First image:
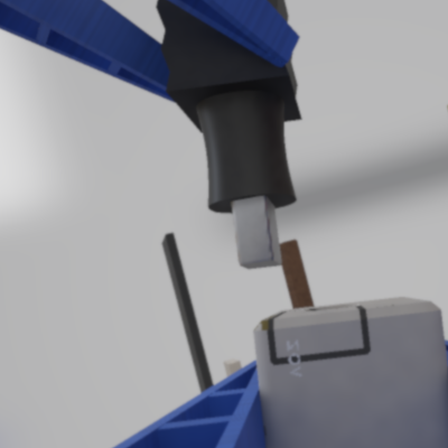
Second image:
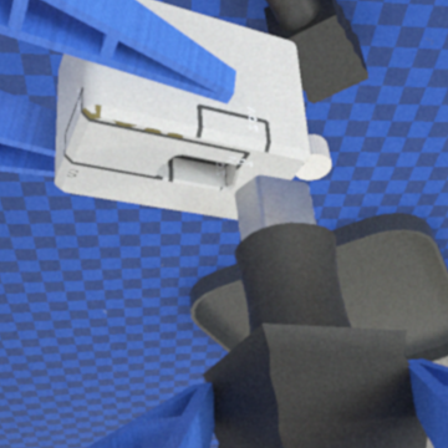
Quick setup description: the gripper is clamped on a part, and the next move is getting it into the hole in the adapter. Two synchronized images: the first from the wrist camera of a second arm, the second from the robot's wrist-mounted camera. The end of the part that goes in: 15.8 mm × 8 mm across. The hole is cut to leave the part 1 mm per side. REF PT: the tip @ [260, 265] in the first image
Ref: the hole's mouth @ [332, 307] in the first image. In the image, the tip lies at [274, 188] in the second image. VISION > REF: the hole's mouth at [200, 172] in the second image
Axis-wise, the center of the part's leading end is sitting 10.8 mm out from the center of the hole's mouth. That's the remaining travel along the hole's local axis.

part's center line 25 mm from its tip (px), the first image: [247, 156]
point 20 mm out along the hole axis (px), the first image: [322, 212]
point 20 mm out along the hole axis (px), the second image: [204, 252]
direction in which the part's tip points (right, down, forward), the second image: [-0.17, -0.90, 0.39]
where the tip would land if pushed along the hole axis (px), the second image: [270, 144]
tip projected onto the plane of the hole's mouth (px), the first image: [266, 313]
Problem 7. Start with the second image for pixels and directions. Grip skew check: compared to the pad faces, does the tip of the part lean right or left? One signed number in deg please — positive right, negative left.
-3
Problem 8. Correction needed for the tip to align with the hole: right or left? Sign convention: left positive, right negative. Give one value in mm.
15.7
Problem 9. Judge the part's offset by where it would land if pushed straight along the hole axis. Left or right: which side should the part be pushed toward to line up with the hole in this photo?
left
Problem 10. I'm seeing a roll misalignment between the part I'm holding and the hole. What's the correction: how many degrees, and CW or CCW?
2° CCW
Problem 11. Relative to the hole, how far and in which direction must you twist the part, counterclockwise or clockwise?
Twist it 2° counterclockwise.
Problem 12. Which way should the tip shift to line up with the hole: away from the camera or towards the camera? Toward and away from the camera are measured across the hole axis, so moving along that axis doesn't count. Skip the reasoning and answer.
away
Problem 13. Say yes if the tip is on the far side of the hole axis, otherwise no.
no
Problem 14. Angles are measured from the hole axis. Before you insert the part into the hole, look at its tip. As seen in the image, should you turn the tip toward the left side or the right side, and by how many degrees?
The right side, 3 degrees
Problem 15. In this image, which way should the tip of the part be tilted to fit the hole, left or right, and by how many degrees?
Right, 3 degrees
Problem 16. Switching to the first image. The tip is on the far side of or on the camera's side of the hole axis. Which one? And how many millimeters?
11.0 mm to the far side
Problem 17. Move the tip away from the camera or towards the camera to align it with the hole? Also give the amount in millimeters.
11.0 mm towards
